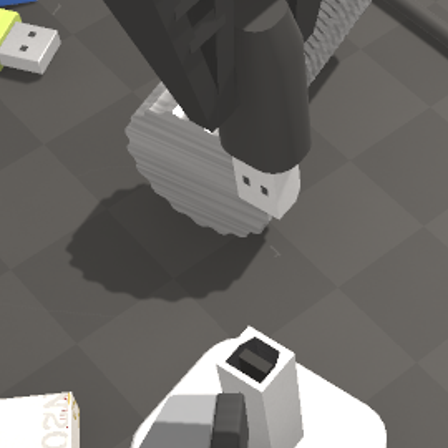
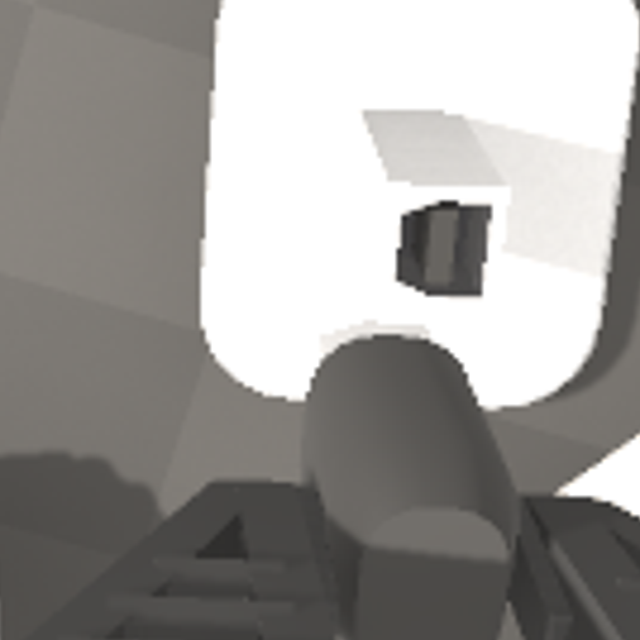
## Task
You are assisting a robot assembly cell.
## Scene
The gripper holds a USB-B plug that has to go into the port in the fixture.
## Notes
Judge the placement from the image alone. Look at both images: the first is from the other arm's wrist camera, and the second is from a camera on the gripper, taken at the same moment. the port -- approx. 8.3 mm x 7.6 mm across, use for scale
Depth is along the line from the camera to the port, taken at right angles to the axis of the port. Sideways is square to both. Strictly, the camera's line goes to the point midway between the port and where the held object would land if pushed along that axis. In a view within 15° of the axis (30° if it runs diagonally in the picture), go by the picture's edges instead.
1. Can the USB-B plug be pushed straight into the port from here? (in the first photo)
No. Shift the USB-B plug 6.9 mm left and 6.6 mm to the near side. Then slide it straight in.
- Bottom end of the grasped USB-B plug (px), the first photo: (272, 194)
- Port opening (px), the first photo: (255, 358)
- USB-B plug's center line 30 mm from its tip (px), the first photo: (254, 51)
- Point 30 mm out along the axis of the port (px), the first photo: (238, 261)
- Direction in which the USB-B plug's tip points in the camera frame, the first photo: [0.00, 0.48, 0.88]
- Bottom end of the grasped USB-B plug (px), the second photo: (367, 375)
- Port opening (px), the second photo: (442, 249)
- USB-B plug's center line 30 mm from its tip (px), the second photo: (415, 539)
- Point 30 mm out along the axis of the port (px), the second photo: (489, 354)
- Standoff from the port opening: 37.6 mm
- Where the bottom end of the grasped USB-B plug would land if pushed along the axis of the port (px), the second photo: (330, 240)
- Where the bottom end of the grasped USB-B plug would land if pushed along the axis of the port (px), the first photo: (287, 323)
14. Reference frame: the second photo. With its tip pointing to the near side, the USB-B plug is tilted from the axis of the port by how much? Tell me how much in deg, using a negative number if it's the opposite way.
1
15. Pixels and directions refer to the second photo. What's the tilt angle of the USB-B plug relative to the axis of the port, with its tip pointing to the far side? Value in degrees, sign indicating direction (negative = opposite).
-1
